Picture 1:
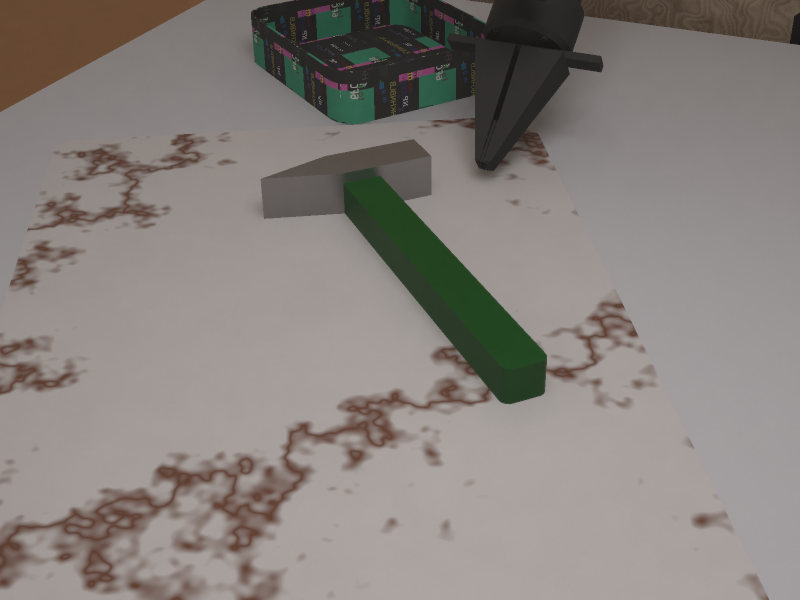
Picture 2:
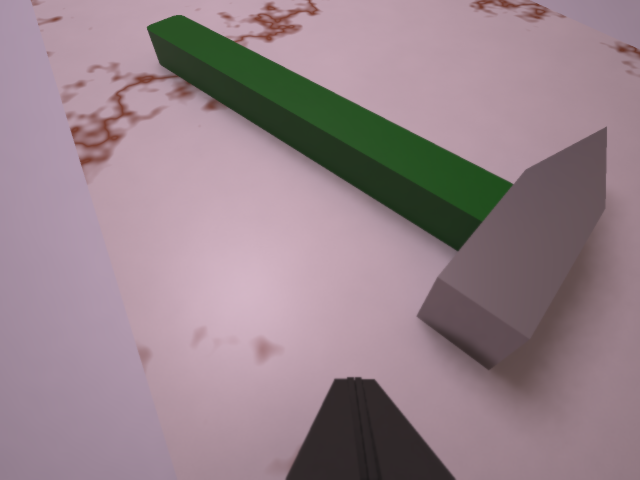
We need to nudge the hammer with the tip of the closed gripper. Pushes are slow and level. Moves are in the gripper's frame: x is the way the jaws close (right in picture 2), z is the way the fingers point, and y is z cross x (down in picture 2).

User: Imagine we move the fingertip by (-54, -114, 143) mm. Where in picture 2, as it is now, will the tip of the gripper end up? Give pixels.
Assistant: (247, 61)

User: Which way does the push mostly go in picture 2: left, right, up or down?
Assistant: up

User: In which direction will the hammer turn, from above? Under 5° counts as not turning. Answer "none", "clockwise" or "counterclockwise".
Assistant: clockwise

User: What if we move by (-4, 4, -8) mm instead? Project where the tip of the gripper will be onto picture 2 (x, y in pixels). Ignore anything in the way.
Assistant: (341, 426)

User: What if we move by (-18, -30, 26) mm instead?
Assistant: (296, 265)

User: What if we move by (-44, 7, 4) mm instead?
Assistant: (205, 402)
